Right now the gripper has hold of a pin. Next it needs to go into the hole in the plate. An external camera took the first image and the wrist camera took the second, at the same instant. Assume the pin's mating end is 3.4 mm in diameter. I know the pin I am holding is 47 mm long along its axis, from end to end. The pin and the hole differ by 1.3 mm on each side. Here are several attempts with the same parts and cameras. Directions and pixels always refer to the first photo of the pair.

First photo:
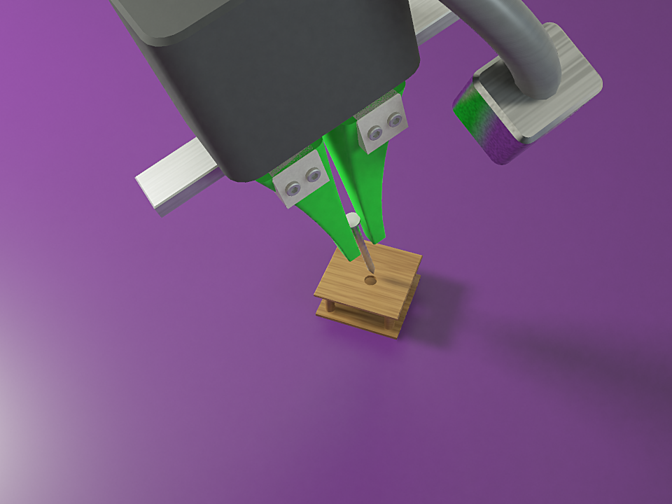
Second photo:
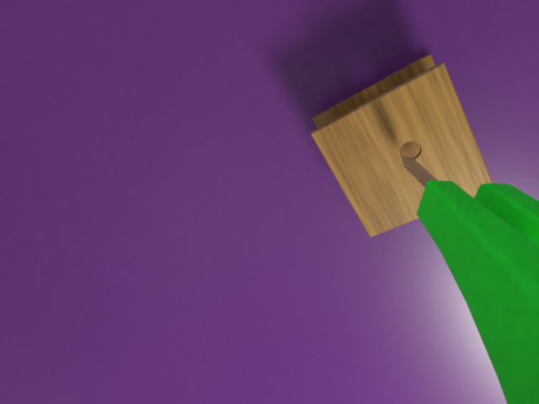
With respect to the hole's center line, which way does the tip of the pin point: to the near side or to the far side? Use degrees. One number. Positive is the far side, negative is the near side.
+8.4

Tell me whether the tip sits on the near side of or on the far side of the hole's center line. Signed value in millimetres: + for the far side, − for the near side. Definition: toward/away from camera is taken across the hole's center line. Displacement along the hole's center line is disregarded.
+2
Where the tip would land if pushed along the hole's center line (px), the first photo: [373, 276]
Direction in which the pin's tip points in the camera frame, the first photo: [0.24, 0.51, 0.83]

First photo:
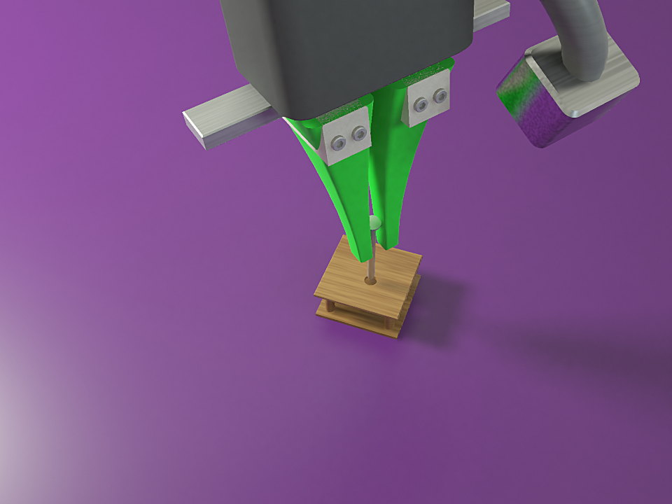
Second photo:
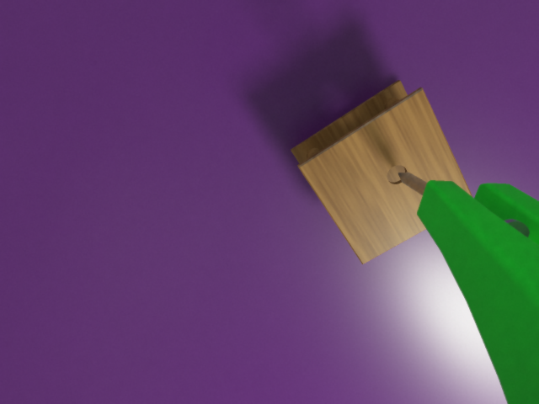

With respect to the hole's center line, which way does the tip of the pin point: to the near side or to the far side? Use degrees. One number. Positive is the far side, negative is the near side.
+5.5

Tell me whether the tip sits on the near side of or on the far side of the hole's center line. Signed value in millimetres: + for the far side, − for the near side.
-1
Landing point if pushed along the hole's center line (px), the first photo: [370, 281]
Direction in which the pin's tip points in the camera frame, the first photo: [0.03, 0.56, 0.83]

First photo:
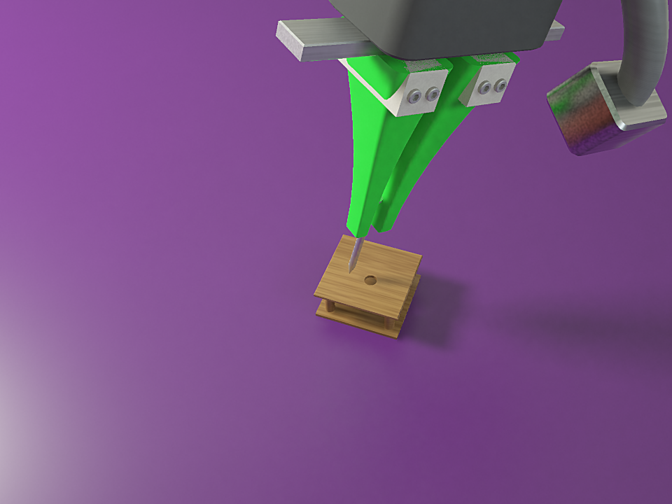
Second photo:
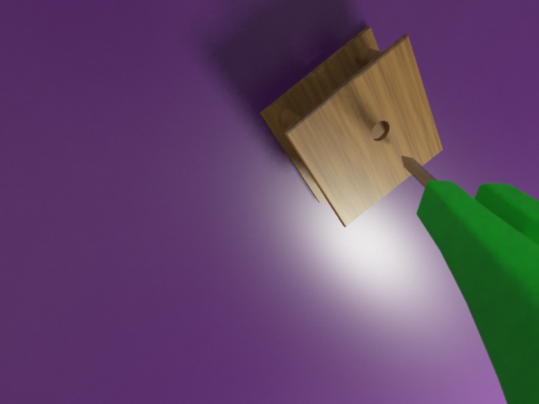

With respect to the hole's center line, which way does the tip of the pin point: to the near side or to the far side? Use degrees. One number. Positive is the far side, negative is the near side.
-8.9

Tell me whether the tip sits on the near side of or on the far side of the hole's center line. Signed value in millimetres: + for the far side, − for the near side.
+2
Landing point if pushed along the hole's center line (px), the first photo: [349, 277]
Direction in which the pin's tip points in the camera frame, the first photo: [-0.22, 0.73, 0.65]

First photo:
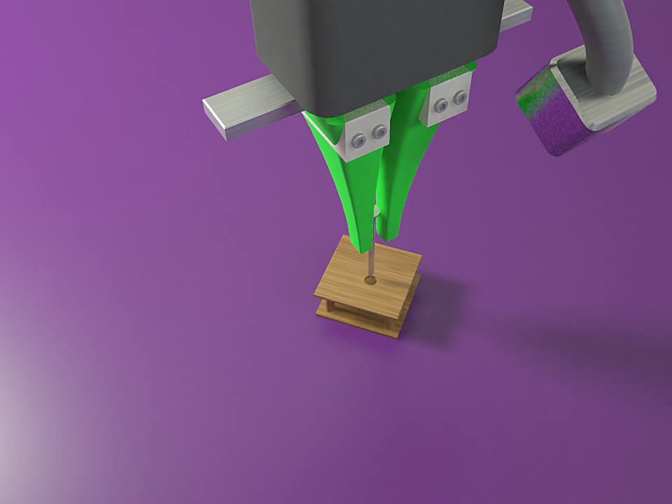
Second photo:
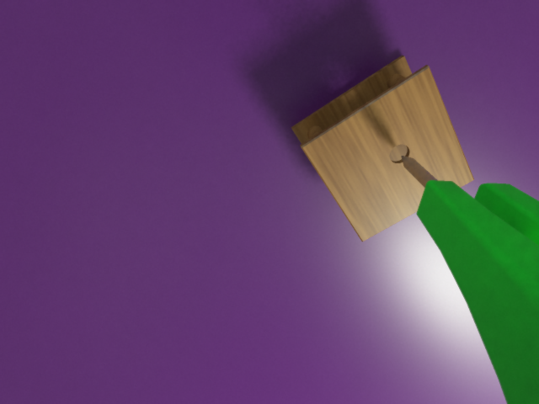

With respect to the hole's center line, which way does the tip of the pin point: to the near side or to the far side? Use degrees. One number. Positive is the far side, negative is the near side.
0.0

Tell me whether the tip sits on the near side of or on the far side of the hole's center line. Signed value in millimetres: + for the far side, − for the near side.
0
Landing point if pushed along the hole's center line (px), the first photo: [370, 280]
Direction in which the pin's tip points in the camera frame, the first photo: [0.03, 0.64, 0.77]

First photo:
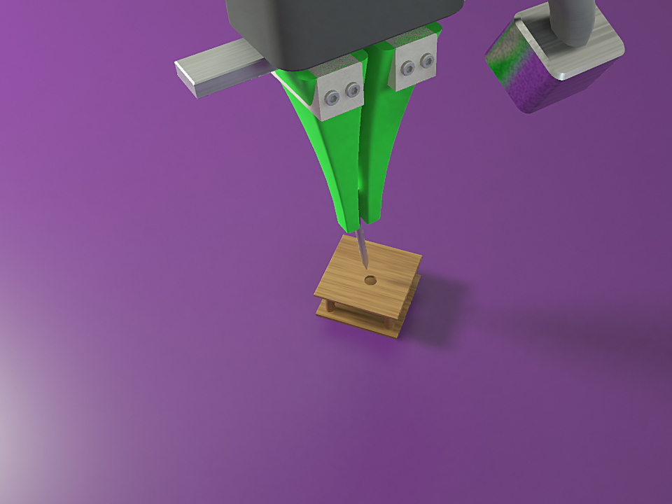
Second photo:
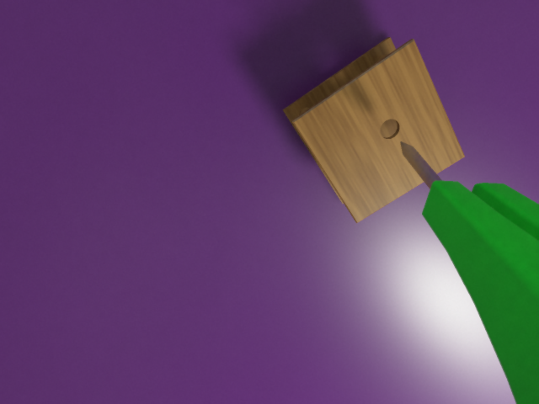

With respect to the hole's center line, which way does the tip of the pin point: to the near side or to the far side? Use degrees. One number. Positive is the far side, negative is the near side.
-10.2

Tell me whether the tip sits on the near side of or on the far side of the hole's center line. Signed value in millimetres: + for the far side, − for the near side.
+1
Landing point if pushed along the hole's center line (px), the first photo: [366, 278]
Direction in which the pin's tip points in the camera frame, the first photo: [0.17, 0.76, 0.63]
